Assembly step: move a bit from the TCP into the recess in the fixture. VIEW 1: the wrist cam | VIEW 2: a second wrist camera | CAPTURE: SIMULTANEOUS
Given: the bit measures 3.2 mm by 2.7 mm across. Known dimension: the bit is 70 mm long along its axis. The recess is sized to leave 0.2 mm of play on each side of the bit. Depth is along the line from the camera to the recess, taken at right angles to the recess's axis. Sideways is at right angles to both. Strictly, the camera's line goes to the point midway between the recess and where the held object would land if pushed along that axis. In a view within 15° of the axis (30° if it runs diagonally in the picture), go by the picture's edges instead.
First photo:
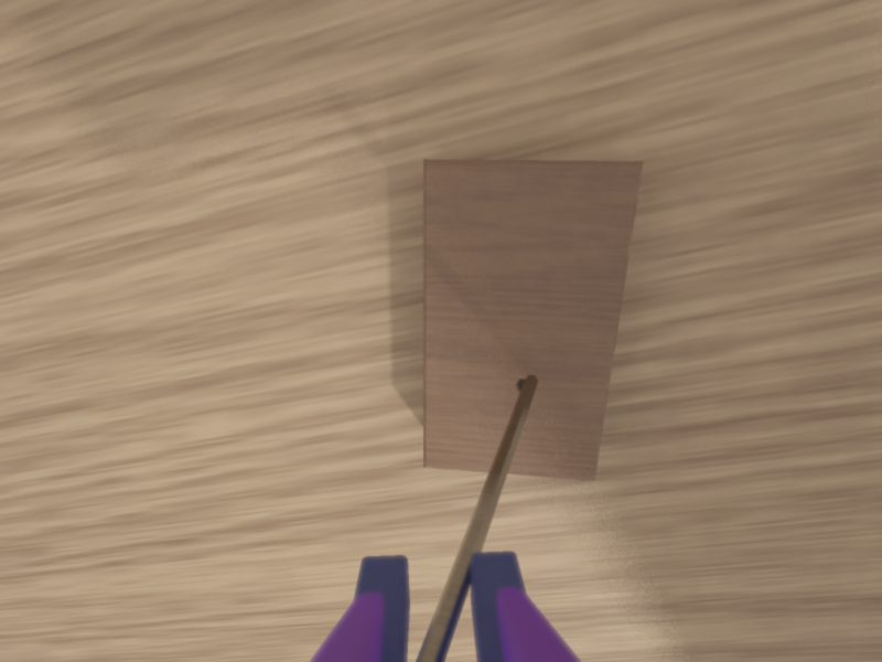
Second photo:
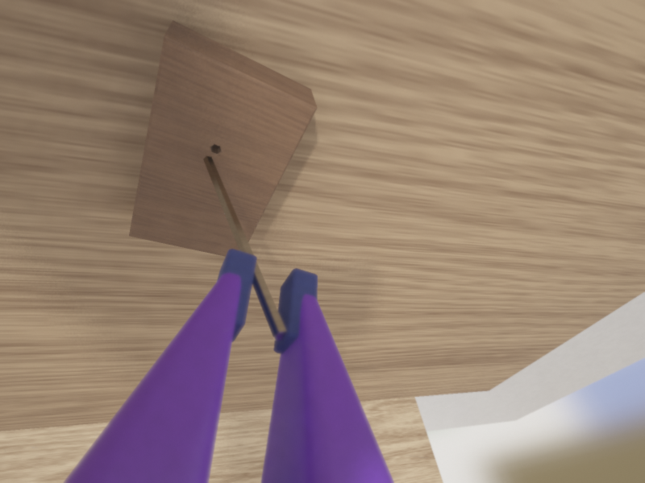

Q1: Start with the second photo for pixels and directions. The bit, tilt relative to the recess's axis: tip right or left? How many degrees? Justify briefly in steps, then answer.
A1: Tip at (208, 159)
50 mm back along its center line: (251, 266)
If it were straight, that would be at (190, 280)
The difference has a component of 58.2 px right
At about 4.53 px/mm, that's 58.2 / 4.53 = 12.8 mm
Its rear end leans asin(12.8 / 50) = 15° that way, so its tip points left
Answer: Left, 15 degrees
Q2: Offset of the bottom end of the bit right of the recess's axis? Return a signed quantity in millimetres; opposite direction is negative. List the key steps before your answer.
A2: Tip at (208, 159), recess at (215, 149)
Gap along the axis ≈ 2.7 mm
Pushed straight in, it lands at (208, 155)
Its miss has a component of 6.4 px left
Scale that way ≈ 3.24 px/mm
Offset = 6.4 / 3.24 = 2.0 mm
Answer: -2.0
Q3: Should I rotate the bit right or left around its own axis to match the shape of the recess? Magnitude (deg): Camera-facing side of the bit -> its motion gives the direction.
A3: Right, 2 degrees
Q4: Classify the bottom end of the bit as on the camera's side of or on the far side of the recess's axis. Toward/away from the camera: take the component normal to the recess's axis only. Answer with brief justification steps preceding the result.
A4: The second photo: tip at (208, 159), recess at (215, 149)
The first photo: tip at (531, 379), recess at (523, 385)
Let g be the gap along the axis, d the offset away from the second photo's camera, and s the offset to the right in the second photo
s ≈ -2.0 mm
In the second photo it looks 3.7 mm out along the axis: 0.52 g + 0.86 d + 0.01 s = 3.7
In the first photo it looks -1.2 mm out along the axis: 0.42 g - 0.91 d - 0.04 s = -1.2
Solving: g = 2.7 mm, d = 2.7 mm
Answer: Far side
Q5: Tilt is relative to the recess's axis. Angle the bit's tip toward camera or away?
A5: toward
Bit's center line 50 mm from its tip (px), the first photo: (467, 558)
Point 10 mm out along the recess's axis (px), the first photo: (526, 404)
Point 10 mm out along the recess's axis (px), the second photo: (213, 166)
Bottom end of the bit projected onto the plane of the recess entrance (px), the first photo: (531, 375)
